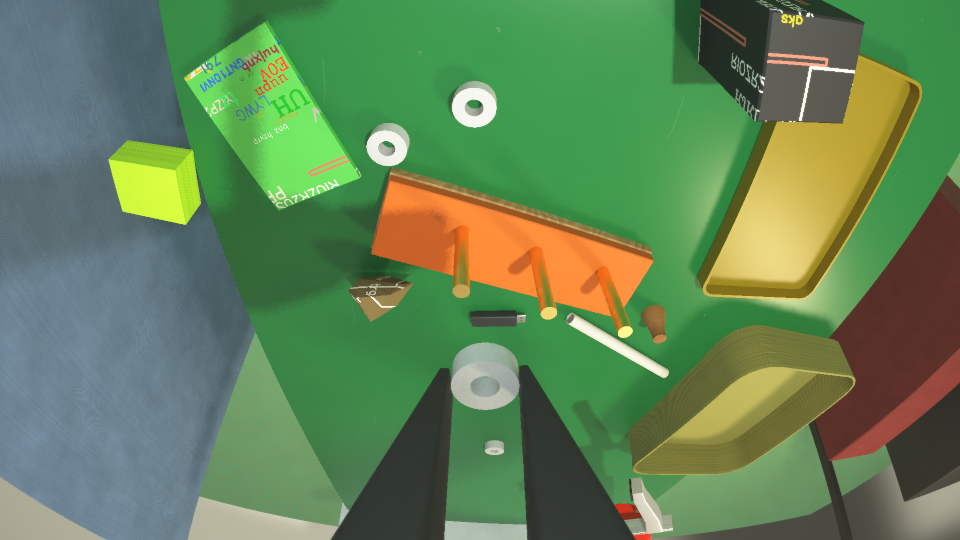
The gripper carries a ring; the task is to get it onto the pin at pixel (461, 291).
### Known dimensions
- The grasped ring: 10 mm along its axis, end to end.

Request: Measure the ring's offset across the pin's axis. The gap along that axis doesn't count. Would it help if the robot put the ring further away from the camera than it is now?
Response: Yes
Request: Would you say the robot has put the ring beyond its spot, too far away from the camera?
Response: No
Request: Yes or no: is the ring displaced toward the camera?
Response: Yes
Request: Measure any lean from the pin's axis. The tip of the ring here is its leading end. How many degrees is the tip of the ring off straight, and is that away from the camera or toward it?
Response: 5°, away from the camera
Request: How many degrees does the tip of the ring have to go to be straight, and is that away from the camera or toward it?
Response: 5°, toward the camera
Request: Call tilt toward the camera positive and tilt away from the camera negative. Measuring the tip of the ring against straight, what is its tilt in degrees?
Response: -5°
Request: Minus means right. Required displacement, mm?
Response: 9.3 mm
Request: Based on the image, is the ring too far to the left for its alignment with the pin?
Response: No
